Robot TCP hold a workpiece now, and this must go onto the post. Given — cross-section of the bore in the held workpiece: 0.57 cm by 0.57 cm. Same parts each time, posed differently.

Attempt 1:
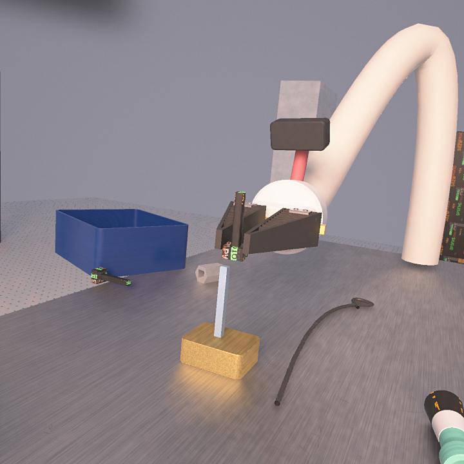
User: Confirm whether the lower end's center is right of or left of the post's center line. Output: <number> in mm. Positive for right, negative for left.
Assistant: 6.0
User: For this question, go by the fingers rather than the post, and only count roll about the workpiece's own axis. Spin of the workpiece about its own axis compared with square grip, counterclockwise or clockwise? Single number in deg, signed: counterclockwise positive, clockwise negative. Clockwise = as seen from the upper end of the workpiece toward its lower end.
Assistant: 5
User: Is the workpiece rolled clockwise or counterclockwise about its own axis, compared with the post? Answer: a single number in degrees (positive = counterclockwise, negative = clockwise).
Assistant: 10
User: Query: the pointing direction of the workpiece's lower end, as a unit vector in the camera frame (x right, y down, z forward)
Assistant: [-0.08, 0.97, 0.21]

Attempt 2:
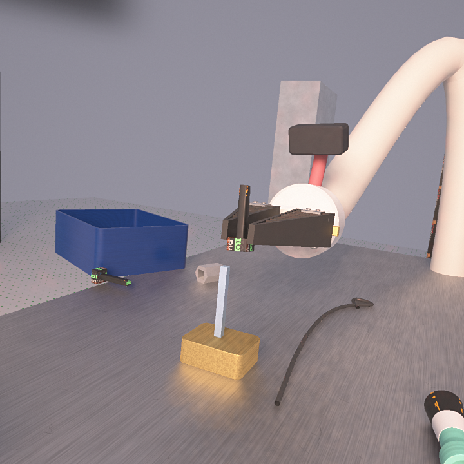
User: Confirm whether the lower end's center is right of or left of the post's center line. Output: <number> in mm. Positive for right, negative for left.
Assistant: 9.2
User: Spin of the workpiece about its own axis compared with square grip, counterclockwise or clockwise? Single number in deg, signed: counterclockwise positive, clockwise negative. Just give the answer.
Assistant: 0
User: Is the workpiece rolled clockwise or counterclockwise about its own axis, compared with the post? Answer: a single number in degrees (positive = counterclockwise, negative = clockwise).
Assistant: 0
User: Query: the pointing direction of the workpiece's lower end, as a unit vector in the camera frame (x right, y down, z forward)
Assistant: [-0.08, 1.00, 0.01]

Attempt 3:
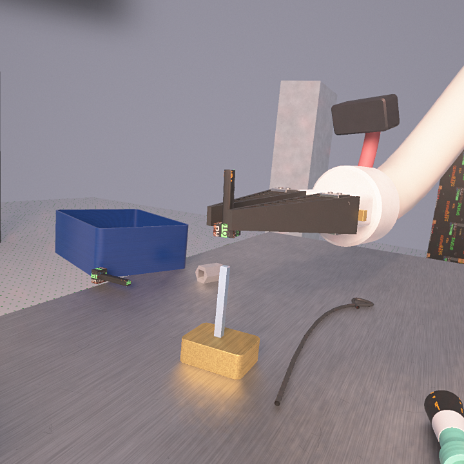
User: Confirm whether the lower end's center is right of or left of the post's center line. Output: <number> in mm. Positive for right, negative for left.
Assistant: -0.6
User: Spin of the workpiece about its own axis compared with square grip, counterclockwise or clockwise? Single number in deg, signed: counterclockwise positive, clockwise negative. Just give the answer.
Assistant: 23
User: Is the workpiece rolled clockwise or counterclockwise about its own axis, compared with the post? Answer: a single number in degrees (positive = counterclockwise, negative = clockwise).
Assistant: 3
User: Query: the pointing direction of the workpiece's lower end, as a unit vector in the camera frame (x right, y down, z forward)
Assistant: [-0.04, 0.98, 0.17]

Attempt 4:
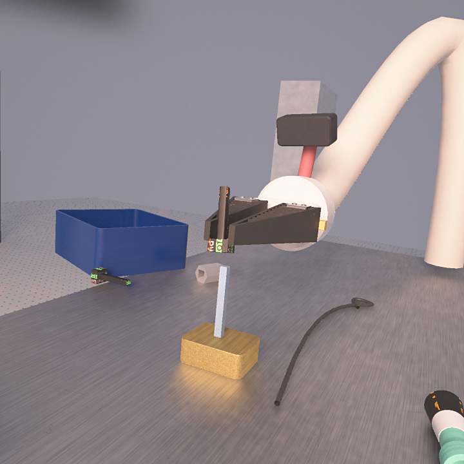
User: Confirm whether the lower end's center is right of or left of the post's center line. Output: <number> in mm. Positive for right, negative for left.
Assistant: -3.7
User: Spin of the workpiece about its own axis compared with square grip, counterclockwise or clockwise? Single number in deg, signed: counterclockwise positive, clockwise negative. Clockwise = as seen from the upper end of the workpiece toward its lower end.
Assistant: 6
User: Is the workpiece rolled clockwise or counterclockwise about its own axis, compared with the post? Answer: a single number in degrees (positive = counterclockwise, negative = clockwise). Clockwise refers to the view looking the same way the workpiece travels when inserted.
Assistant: 6
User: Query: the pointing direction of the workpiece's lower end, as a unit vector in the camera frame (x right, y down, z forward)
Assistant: [-0.06, 1.00, -0.08]

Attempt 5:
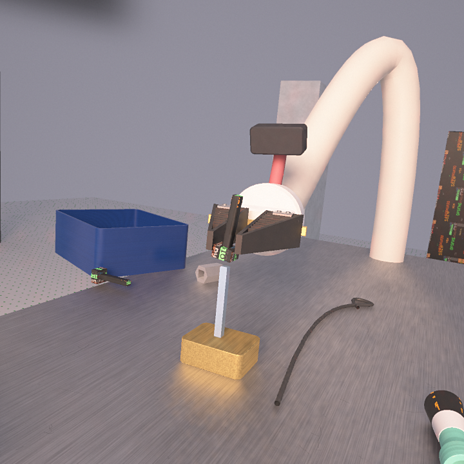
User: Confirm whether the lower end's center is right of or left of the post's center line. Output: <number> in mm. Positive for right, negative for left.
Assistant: -0.9
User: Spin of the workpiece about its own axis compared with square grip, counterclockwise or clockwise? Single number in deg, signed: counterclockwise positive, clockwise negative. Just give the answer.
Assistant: -11
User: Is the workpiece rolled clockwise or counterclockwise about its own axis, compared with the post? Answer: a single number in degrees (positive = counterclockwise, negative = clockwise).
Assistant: 0
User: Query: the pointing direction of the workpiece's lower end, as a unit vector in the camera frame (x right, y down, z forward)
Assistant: [-0.20, 0.95, 0.22]

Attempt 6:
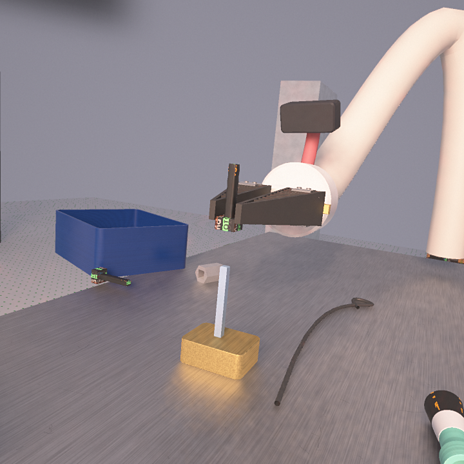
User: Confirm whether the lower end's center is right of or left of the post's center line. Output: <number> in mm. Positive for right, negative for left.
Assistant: 0.0
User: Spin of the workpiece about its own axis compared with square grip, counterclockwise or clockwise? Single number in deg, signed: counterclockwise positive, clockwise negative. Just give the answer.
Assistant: 0
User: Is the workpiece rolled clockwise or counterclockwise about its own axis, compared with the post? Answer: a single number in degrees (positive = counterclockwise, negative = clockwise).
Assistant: 0
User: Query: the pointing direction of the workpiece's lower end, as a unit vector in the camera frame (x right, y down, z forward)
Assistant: [-0.09, 0.98, 0.17]

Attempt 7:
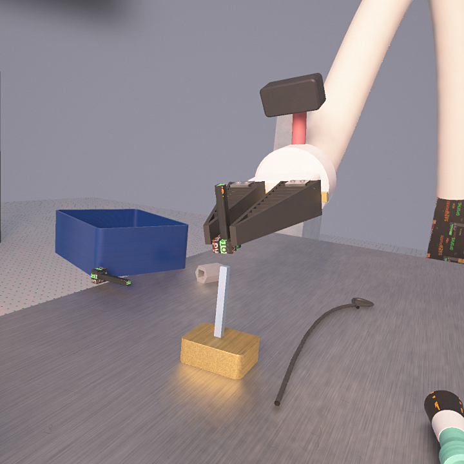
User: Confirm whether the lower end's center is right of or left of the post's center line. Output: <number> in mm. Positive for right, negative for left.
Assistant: 0.4
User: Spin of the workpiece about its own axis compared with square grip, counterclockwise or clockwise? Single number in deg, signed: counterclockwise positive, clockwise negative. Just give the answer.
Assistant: 0
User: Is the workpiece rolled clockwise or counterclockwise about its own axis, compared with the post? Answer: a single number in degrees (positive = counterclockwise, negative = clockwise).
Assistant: 1
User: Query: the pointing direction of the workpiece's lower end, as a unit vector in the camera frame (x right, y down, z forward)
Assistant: [0.10, 0.95, 0.28]

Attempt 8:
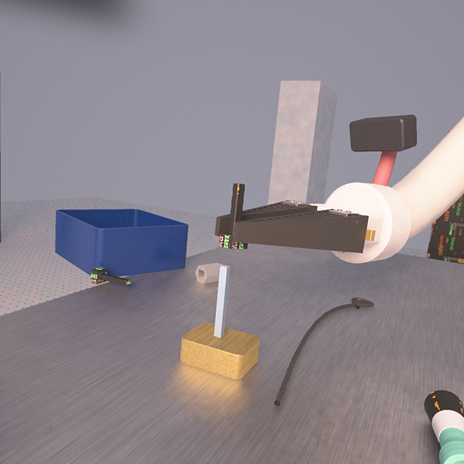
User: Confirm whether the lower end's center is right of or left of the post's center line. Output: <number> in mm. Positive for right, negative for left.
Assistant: 4.1
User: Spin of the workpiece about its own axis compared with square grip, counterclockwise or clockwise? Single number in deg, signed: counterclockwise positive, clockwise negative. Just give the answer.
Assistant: 0
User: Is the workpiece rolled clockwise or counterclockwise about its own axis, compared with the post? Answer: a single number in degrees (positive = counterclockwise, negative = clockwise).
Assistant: -23
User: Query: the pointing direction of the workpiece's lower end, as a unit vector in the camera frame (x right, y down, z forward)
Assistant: [-0.10, 0.99, 0.06]
